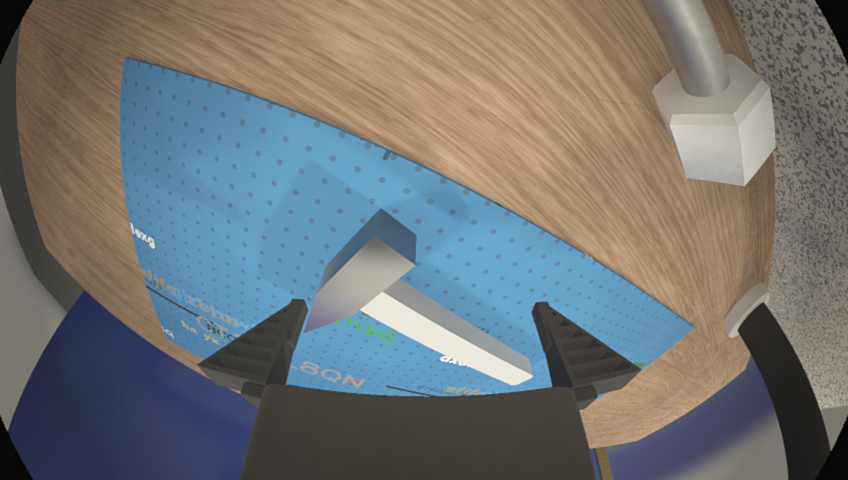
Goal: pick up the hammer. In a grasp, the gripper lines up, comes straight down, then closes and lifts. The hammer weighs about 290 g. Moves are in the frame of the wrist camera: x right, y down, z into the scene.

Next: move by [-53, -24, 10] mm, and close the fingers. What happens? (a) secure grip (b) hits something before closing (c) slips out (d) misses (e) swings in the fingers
a

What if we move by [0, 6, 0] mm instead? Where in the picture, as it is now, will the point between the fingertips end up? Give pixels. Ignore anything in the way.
[419, 322]

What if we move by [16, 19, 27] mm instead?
[449, 330]
